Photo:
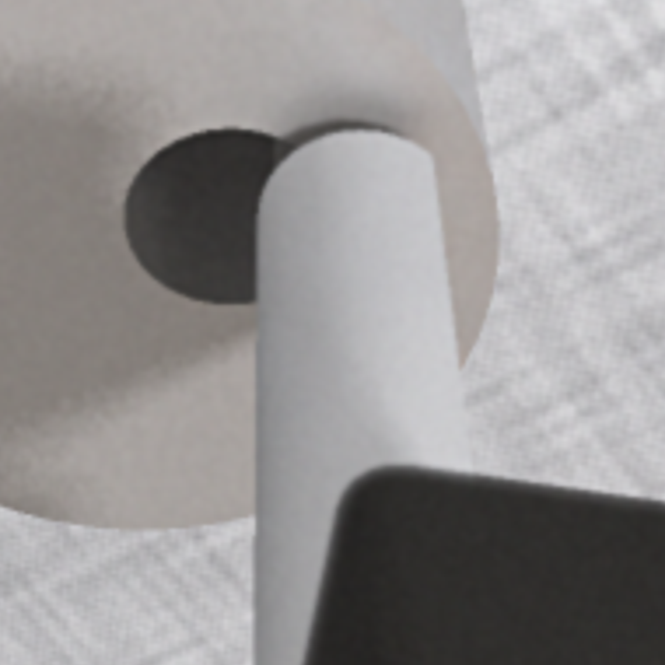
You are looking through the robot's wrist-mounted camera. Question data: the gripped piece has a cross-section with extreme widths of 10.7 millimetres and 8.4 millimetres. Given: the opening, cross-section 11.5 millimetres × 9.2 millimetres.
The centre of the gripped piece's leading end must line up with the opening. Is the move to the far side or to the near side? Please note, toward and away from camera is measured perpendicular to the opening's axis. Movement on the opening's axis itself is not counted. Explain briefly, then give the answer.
Leading end at (358, 215), opening at (230, 218)
Gap along the axis ≈ 1.9 mm
Pushed straight in, it lands at (357, 195)
Its miss has a component of 17.9 px to the near side
Scale that way ≈ 15.48 px/mm
Offset = 17.9 / 15.48 = 1.2 mm
Answer: far side
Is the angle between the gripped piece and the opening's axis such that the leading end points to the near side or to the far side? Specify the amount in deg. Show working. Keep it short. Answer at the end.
Leading end at (358, 215)
20 mm back along its center line: (373, 429)
If it were straight, that would be at (379, 462)
The difference has a component of 31.7 px to the near side
At about 17.13 px/mm, that's 31.7 / 17.13 = 1.9 mm
Its back end leans asin(1.9 / 20) = 5° that way, so its leading end points to the far side
Answer: far side, 5°
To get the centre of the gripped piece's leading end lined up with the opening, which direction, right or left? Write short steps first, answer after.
Leading end at (358, 215), opening at (230, 218)
Gap along the axis ≈ 1.9 mm
Pushed straight in, it lands at (357, 195)
Its miss has a component of 127.8 px right
Scale that way ≈ 18.64 px/mm
Offset = 127.8 / 18.64 = 6.9 mm
Answer: left
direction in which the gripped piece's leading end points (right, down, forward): [0.00, -0.41, 0.91]
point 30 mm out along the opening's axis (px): (231, 610)
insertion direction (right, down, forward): [-0.02, -0.49, 0.87]
